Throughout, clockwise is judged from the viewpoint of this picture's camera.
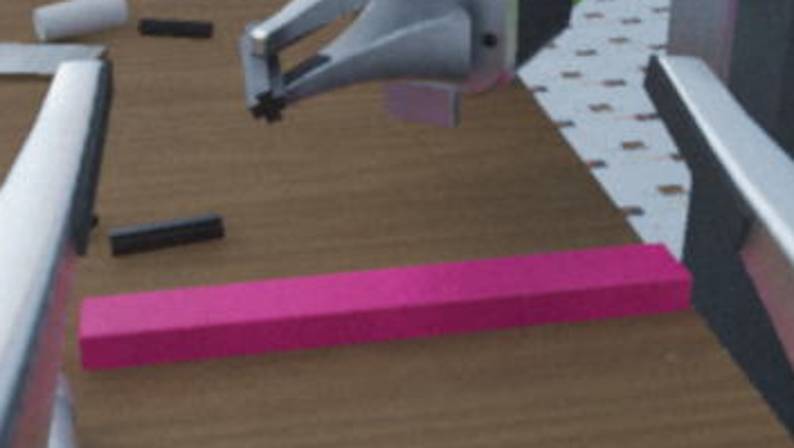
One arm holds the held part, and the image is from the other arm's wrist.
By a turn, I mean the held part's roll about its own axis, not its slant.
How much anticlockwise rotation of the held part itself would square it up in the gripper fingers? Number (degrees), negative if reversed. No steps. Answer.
-19
